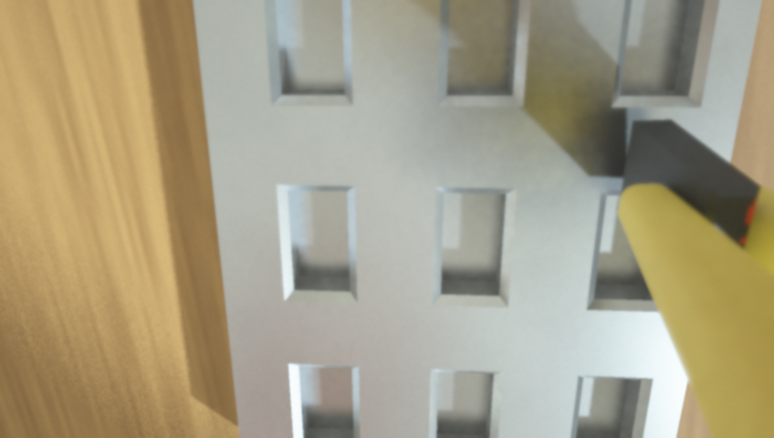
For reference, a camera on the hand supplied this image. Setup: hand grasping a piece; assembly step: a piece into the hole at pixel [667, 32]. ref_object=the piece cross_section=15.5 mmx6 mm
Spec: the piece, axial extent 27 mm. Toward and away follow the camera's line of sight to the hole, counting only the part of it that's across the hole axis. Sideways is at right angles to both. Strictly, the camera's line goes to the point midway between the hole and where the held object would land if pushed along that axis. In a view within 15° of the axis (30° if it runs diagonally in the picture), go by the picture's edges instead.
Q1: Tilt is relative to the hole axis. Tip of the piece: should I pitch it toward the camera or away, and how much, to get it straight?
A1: Away, 6.9°
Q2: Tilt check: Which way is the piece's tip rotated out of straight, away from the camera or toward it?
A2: The tip is rotated 6.9° toward the camera.
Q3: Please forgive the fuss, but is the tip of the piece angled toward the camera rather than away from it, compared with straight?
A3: Yes
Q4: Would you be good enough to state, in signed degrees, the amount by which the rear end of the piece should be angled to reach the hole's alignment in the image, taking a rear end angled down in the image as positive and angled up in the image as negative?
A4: -4.2°
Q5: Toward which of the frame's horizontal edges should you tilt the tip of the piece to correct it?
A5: Toward the bottom edge
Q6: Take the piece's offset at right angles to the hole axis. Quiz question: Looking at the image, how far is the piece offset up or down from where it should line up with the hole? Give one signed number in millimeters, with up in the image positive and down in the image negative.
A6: -19.4 mm
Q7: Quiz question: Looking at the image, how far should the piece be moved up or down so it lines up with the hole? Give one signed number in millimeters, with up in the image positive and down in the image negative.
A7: +19.4 mm
